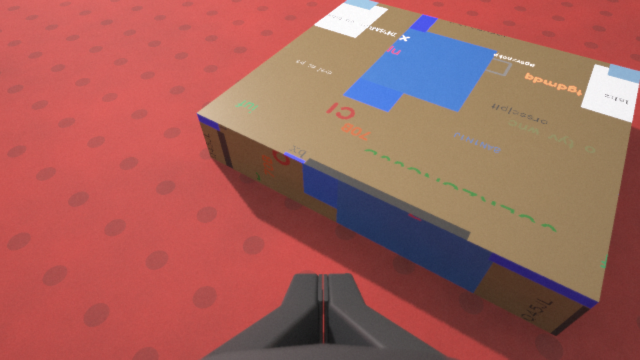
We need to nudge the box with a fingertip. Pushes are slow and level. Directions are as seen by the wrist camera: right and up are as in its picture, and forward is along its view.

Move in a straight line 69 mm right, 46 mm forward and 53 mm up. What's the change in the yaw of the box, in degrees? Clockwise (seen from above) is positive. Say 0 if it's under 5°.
-30

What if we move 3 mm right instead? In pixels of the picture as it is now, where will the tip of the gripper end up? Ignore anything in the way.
(333, 312)
